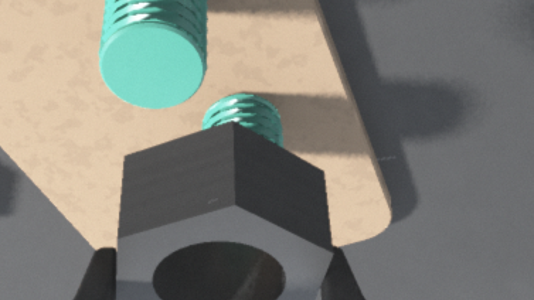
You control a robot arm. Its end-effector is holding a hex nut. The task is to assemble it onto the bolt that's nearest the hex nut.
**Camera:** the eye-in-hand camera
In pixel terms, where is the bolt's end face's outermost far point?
[153, 108]

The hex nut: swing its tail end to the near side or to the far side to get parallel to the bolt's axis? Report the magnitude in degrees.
0 deg

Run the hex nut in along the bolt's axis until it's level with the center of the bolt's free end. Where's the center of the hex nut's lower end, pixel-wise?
[217, 97]

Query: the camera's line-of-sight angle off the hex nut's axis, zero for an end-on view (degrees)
49 deg

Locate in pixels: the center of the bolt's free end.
[152, 70]

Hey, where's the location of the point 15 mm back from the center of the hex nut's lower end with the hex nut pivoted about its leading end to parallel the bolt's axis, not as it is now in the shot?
[219, 272]

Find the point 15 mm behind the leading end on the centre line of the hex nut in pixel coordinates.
[219, 272]

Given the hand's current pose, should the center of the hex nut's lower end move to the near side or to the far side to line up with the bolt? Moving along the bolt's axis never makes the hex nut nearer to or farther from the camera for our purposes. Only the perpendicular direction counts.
near side

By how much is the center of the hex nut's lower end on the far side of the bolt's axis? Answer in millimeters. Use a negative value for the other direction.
5.7

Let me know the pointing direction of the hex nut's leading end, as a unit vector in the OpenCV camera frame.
[0.00, -0.83, 0.55]

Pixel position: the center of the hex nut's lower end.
[218, 200]

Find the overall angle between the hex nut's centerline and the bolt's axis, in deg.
0 deg

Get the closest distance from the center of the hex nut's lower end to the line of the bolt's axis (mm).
13.4 mm
